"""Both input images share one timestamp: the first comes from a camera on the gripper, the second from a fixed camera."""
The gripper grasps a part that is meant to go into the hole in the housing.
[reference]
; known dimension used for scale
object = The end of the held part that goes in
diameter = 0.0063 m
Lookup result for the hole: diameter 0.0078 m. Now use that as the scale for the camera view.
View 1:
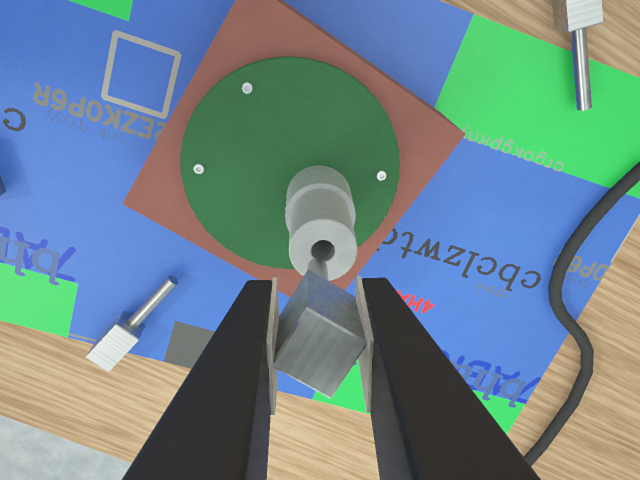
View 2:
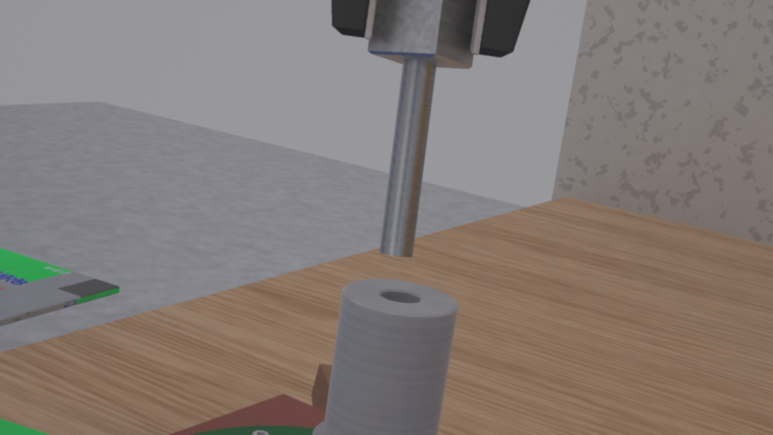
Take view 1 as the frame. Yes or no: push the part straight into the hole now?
No. Tilt the part's tail end 11.3 degrees away from the viewer, pivoting on its leading end. Shift the part 2.2 mm to the right and 1.6 mm toward the viewer. Then guide it straight in.
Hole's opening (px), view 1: [323, 251]
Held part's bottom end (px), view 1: [317, 267]
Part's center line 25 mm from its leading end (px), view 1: [317, 292]
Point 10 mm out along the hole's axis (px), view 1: [324, 265]
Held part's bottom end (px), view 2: [395, 255]
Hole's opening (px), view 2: [400, 296]
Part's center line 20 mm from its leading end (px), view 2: [409, 149]
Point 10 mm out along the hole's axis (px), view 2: [408, 245]
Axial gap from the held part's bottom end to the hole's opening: 8.3 mm
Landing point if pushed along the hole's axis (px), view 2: [389, 297]
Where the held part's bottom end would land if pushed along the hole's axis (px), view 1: [316, 256]
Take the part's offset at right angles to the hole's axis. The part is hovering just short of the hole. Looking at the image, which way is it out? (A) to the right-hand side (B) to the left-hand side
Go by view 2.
B
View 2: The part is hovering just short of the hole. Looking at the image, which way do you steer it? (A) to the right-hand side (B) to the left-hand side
A
